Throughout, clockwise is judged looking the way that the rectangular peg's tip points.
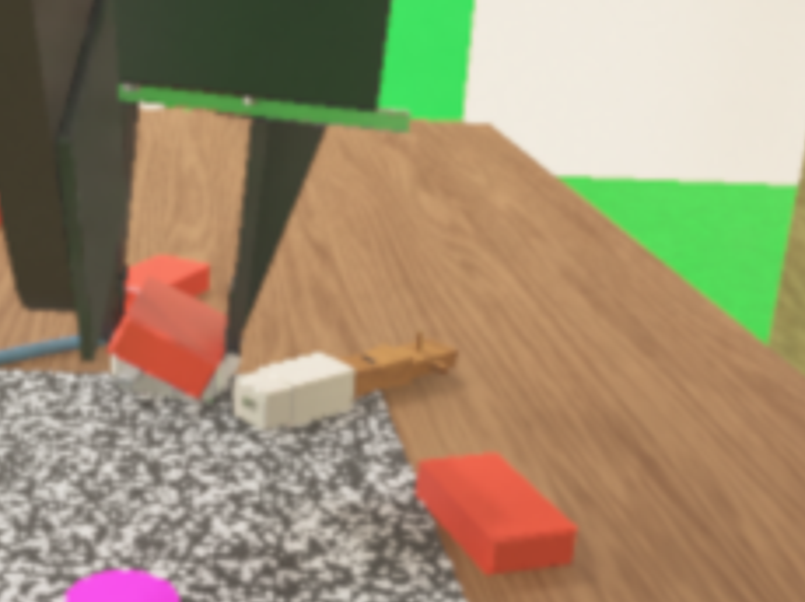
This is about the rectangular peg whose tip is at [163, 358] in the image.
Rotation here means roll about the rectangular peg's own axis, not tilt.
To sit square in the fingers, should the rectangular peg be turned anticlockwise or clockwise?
Clockwise
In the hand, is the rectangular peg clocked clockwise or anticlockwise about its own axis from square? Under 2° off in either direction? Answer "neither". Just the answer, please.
Anticlockwise
